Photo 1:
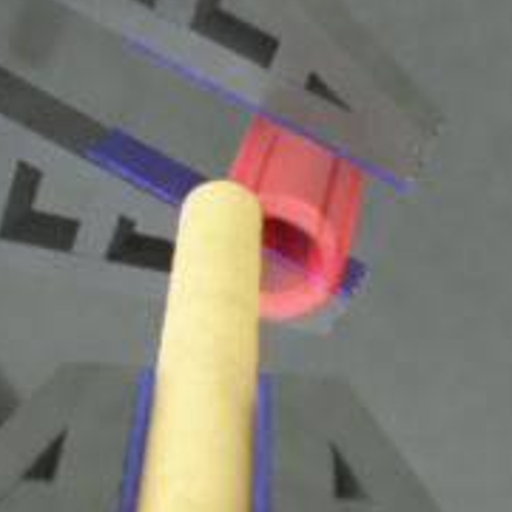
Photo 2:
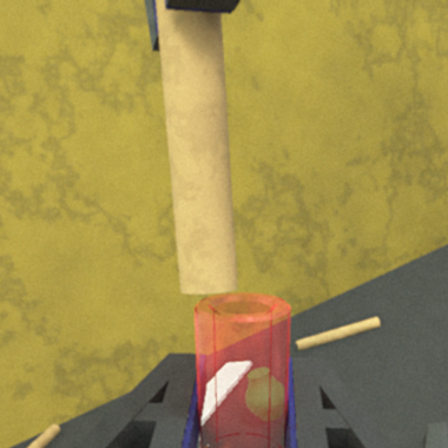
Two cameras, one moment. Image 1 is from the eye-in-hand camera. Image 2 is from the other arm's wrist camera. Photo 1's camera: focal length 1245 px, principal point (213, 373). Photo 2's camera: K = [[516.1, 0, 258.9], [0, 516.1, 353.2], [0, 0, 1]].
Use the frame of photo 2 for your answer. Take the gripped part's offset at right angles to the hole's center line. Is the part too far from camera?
No
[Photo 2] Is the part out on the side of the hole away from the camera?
No
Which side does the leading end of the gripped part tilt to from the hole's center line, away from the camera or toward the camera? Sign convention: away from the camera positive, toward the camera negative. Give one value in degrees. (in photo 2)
-8
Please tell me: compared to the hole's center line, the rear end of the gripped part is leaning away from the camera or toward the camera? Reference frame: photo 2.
Away
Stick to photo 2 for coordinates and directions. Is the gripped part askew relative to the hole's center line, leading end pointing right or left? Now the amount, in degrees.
Right, 3 degrees
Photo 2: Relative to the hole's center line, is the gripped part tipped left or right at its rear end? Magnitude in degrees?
Left, 3 degrees
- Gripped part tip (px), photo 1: (221, 217)
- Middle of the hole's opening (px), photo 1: (271, 259)
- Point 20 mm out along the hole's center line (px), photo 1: (227, 403)
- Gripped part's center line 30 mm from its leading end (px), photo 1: (199, 459)
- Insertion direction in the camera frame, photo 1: [0.18, -0.55, 0.81]
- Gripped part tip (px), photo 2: (209, 290)
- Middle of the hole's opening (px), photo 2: (242, 304)
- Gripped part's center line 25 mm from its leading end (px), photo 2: (190, 23)
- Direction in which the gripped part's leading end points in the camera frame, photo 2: [0.05, 0.97, 0.24]
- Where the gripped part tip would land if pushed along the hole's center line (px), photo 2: (210, 316)
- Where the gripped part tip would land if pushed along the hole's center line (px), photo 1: (228, 201)
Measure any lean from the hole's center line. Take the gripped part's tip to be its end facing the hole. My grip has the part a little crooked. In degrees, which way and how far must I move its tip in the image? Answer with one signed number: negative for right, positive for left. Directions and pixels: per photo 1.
-8°
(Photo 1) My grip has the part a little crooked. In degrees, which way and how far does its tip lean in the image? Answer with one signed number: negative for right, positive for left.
8°
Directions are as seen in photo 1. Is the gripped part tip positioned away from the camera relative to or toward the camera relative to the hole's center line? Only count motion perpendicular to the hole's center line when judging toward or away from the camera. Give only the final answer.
Toward
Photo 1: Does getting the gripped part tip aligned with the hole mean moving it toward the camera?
No
